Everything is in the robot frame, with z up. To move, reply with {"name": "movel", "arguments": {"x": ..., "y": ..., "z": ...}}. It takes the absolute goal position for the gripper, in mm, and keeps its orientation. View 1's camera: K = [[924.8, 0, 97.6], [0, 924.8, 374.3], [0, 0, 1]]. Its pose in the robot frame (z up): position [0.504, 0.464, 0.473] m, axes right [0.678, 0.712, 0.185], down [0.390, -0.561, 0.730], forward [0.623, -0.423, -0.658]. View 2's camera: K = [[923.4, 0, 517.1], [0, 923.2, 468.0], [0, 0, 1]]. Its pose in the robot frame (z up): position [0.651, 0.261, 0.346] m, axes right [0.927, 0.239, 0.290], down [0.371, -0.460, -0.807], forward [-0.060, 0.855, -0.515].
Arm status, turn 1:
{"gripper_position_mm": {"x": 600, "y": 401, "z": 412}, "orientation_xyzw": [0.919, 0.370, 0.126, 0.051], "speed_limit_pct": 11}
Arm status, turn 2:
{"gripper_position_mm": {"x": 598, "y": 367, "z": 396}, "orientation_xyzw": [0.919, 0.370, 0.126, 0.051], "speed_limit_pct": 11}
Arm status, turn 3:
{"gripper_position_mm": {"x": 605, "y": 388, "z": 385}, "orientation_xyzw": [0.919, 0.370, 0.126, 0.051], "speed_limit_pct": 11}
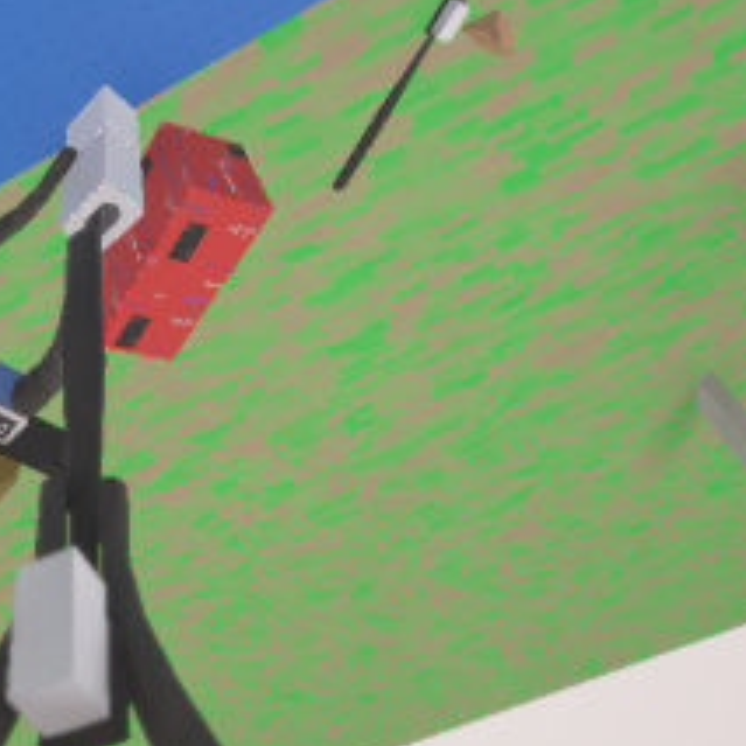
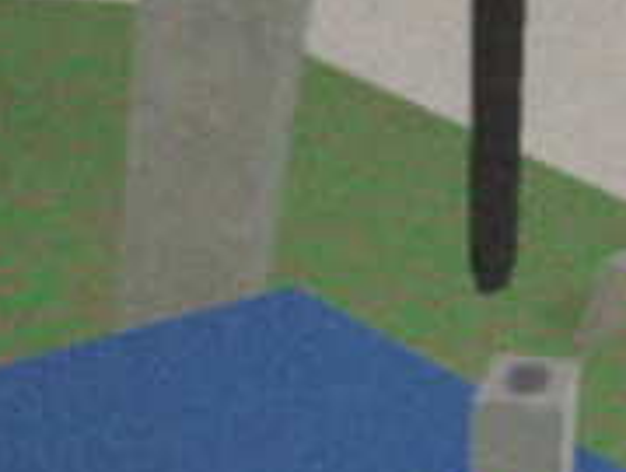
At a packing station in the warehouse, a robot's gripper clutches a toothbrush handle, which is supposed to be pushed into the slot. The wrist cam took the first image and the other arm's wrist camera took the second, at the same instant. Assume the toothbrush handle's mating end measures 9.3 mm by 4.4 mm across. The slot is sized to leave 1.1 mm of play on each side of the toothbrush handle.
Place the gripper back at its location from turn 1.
{"name": "movel", "arguments": {"x": 600, "y": 401, "z": 412}}
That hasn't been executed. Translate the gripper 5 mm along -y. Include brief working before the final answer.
Now at {"x": 605, "y": 388, "z": 385}
Move by {"x": 0, "y": -5, "z": 0}
x: 605 + 0 = 605
y: 388 - 5 = 383
z: 385 + 0 = 385
So: {"name": "movel", "arguments": {"x": 605, "y": 383, "z": 385}}
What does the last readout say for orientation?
[0.919, 0.370, 0.126, 0.051]
